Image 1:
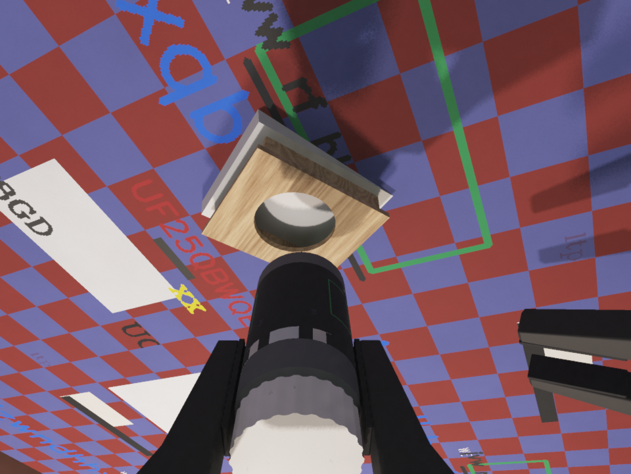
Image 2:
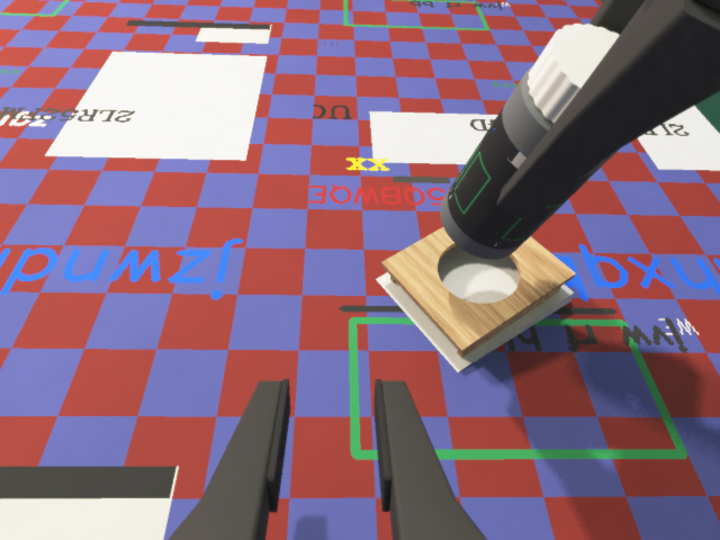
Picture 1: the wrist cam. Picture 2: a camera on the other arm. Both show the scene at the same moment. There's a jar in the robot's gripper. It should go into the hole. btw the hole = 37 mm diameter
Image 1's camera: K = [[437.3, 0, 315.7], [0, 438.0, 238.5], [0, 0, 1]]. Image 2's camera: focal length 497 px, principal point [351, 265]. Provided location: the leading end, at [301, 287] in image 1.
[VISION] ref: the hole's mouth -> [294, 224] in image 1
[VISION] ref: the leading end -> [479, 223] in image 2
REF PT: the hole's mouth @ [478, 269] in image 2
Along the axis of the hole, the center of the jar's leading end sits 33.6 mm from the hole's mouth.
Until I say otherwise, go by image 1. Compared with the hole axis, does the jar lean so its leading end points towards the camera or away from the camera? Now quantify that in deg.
Away, 19°

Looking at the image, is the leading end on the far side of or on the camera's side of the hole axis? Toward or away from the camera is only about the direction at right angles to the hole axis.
Far side

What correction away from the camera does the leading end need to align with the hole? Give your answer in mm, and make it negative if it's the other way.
-3.0

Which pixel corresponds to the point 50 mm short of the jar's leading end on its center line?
[298, 378]

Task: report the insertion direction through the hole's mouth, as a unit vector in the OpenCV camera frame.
[0.01, -0.71, 0.70]

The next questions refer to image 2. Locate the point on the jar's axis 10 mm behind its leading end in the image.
[490, 209]

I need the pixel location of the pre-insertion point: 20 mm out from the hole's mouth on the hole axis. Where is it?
[485, 240]

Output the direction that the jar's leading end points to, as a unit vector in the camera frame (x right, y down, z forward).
[-0.22, 0.47, 0.86]

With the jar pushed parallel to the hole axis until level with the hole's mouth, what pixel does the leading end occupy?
[468, 274]

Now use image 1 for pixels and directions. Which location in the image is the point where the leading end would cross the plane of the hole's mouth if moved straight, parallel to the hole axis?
[303, 229]
